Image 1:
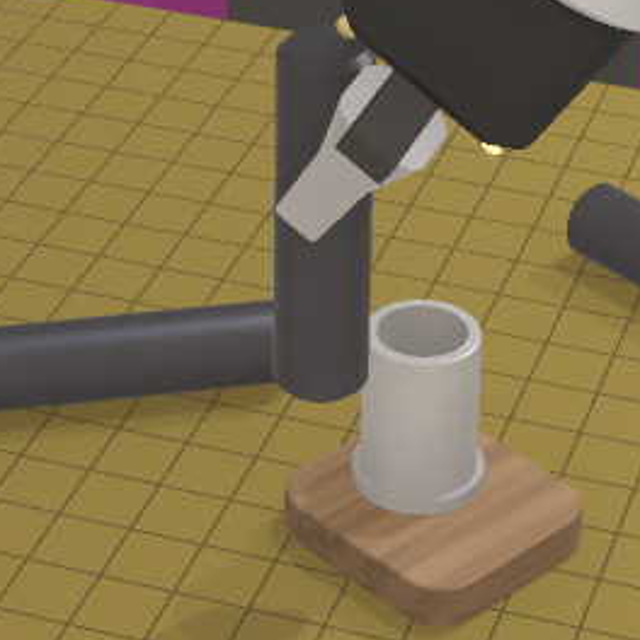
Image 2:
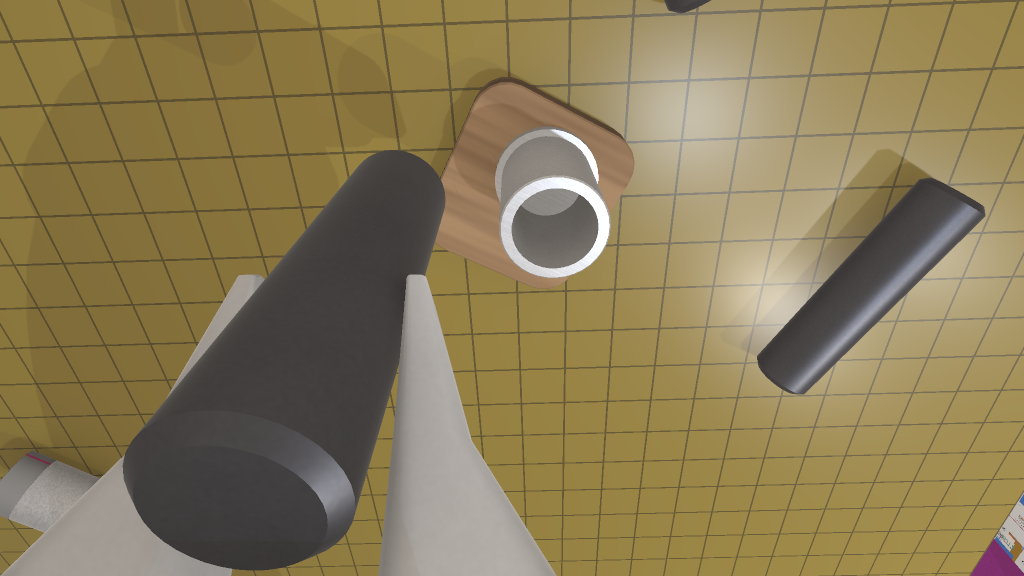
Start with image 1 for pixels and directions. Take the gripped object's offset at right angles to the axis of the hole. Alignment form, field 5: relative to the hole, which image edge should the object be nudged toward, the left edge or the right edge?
Right edge
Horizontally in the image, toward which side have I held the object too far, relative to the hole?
The left.
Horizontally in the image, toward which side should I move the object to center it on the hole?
The right.
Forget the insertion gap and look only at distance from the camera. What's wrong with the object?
Too close to the camera.
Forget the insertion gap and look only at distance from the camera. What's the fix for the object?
Move it away from the camera.
